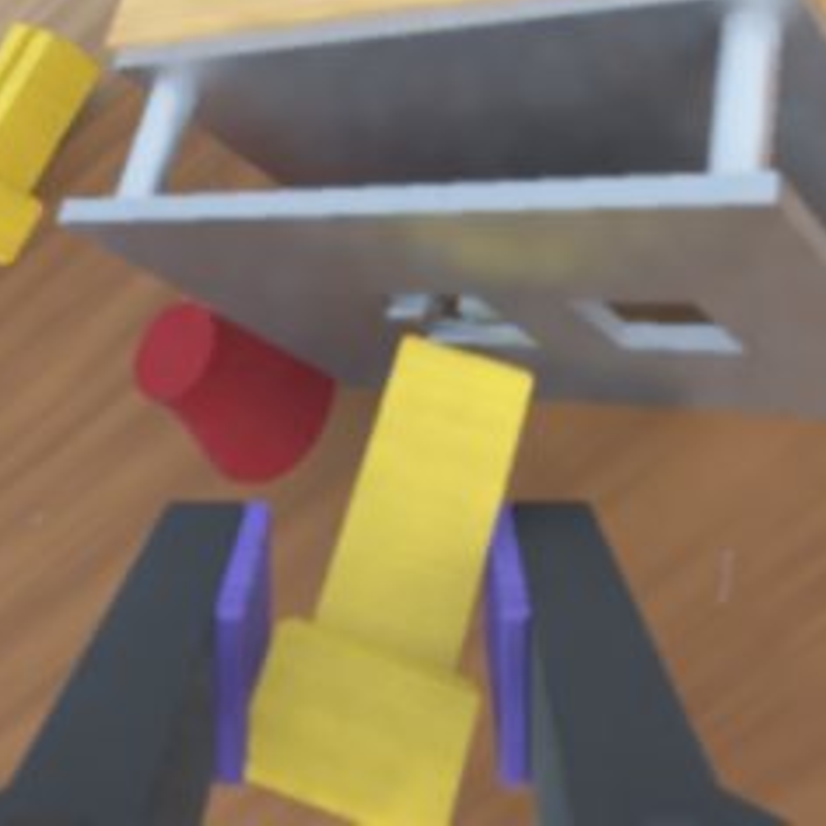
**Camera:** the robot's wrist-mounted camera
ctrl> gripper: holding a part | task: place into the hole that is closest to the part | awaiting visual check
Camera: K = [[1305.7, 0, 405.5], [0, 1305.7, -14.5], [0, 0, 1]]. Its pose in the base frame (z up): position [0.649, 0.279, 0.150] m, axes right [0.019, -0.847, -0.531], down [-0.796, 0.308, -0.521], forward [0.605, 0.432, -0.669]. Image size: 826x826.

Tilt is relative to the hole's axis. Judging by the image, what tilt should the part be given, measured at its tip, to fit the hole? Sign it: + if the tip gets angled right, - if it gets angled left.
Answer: -5.5°
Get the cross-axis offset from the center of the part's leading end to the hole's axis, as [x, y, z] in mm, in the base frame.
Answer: [1.3, 5.4, -2.8]
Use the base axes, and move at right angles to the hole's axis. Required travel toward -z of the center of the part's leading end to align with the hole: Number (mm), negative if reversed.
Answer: 2.8
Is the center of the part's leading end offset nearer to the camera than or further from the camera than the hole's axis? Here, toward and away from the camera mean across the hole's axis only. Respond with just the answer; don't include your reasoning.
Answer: Nearer
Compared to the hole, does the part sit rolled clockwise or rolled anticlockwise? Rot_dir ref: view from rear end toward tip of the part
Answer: Clockwise
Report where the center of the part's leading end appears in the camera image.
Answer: (467, 368)
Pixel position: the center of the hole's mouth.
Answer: (448, 320)
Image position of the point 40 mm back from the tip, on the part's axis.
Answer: (343, 793)
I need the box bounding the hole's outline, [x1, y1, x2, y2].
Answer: [364, 297, 532, 343]
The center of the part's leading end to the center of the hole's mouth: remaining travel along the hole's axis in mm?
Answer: 6.0 mm
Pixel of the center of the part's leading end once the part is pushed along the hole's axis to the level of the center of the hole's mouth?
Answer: (478, 312)
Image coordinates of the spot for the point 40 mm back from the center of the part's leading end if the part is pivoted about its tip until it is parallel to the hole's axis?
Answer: (384, 806)
